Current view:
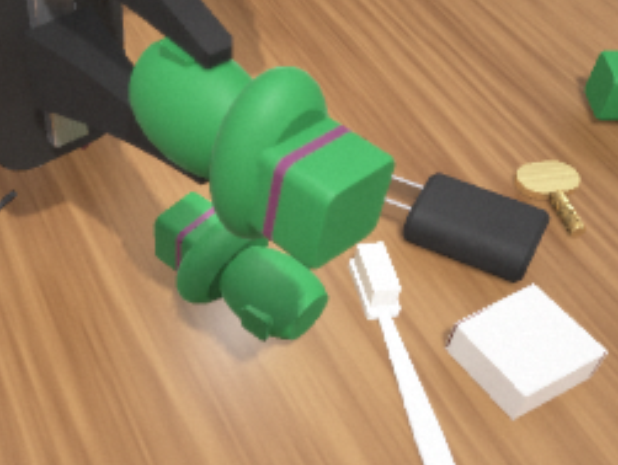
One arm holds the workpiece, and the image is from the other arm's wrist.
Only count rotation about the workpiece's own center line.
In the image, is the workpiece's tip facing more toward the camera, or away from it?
Toward

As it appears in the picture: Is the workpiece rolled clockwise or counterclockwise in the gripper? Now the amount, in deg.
Clockwise, 5°
